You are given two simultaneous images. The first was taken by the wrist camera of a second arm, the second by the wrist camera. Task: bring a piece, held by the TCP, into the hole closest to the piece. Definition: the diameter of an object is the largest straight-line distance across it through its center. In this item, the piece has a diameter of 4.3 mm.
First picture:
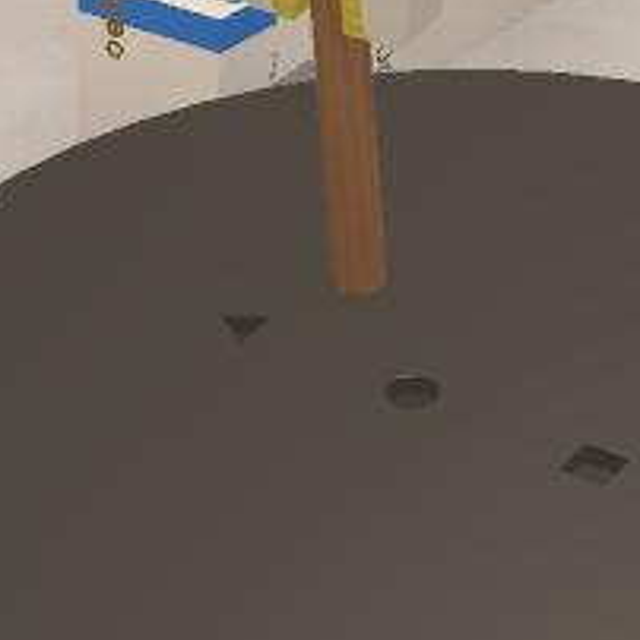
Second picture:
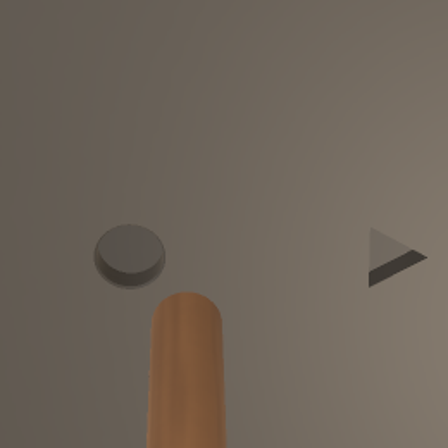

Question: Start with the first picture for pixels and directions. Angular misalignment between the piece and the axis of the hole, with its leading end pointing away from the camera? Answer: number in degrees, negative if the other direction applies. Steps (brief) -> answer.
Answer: Leading end at (359, 279)
20 mm back along its center line: (343, 64)
If it were straight, that would be at (350, 60)
The difference has a component of 3.2 px towards the camera
At about 6.59 px/mm, that's 3.2 / 6.59 = 0.5 mm
Its rear end leans asin(0.5 / 20) = 1° that way, so its leading end points away from the camera
=> 1
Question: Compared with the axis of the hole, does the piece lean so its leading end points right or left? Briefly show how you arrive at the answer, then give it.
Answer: Leading end at (359, 279)
20 mm back along its center line: (343, 64)
If it were straight, that would be at (350, 60)
The difference has a component of 7.5 px left
At about 13.39 px/mm, that's 7.5 / 13.39 = 0.6 mm
Its rear end leans asin(0.6 / 20) = 2° that way, so its leading end points right
=> Right
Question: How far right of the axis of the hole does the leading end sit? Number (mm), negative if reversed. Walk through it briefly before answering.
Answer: Leading end at (359, 279), hole at (411, 391)
Gap along the axis ≈ 10.4 mm
Pushed straight in, it lands at (363, 383)
Its miss has a component of 48.1 px left
Scale that way ≈ 12.4 px/mm
Offset = 48.1 / 12.4 = 3.9 mm
=> -3.9
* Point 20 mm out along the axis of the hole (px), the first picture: (406, 183)
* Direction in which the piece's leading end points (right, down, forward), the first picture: [0.12, 0.81, 0.57]
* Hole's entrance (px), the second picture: (129, 257)
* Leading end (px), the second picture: (186, 324)
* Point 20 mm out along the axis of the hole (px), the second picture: (115, 439)
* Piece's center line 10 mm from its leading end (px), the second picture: (186, 417)
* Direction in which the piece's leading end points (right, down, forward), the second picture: [0.00, -0.21, 0.98]
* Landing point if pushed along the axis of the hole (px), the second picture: (188, 239)
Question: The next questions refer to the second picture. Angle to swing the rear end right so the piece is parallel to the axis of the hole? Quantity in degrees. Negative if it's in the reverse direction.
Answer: 0
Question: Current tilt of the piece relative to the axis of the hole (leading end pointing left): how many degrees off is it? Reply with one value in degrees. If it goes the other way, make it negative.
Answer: 0
